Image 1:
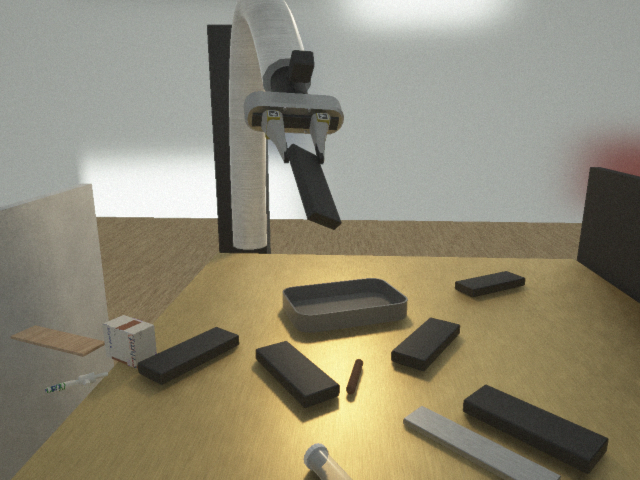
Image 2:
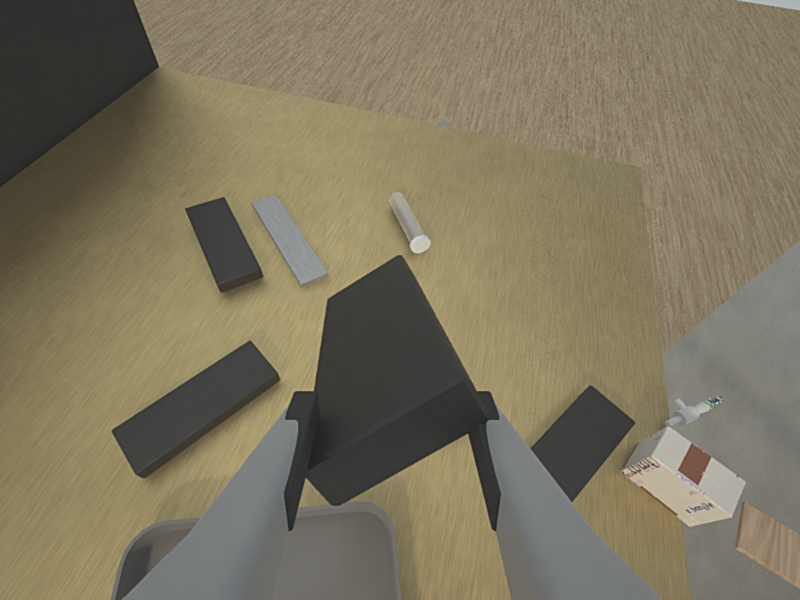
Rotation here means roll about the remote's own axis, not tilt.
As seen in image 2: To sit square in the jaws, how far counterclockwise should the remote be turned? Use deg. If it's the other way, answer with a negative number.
-31.3

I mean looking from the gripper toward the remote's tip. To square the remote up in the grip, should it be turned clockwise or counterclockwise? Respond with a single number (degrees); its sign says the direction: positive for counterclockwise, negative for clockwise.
-31.3
